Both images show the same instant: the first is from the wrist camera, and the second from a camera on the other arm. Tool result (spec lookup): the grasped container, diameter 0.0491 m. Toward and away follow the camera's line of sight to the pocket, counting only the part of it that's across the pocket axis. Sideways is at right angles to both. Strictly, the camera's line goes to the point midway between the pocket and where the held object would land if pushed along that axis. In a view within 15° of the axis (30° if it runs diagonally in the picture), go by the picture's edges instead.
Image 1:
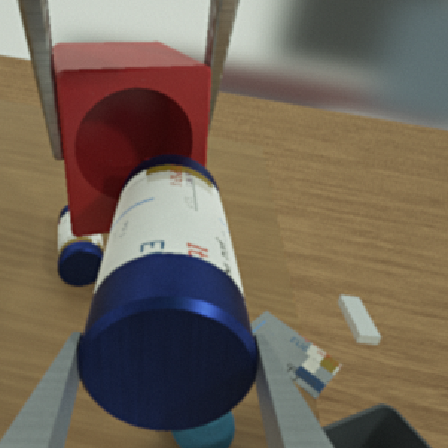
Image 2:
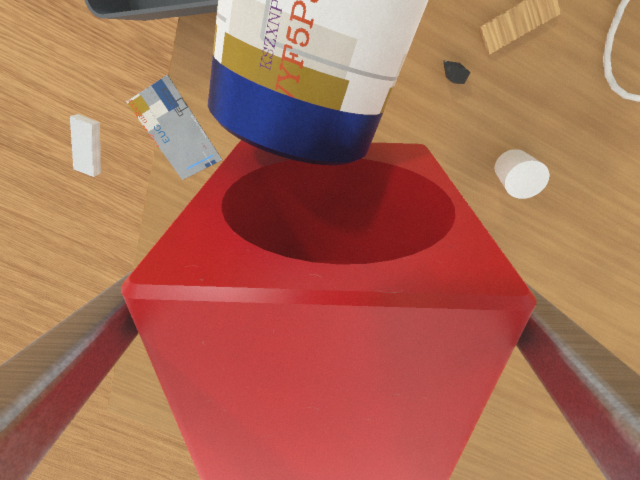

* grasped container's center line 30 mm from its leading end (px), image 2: x=318, y=19

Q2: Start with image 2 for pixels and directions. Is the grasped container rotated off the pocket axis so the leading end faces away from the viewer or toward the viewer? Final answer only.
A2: away

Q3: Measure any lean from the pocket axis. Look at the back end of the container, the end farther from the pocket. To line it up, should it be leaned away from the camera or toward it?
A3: Away
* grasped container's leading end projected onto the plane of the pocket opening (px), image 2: x=292, y=159
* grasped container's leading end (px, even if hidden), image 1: x=170, y=198
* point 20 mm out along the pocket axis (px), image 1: x=145, y=163
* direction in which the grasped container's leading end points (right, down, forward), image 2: [-0.30, 0.78, 0.54]

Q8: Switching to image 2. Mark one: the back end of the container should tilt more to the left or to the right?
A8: left

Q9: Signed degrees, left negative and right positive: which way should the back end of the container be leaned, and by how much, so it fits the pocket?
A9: -16°
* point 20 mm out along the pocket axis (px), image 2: x=341, y=115
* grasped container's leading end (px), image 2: x=291, y=129
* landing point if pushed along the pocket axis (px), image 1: x=165, y=190
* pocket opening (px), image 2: x=338, y=195
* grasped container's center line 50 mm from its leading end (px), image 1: x=169, y=259

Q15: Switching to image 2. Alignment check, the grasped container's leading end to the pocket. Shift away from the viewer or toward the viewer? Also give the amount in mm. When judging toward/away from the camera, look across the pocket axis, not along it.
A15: toward, 26 mm
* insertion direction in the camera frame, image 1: [-0.28, -0.39, 0.87]
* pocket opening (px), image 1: x=136, y=147

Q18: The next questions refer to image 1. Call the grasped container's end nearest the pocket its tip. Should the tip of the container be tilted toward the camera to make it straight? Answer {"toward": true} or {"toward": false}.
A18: {"toward": true}

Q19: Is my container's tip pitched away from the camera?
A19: Yes.
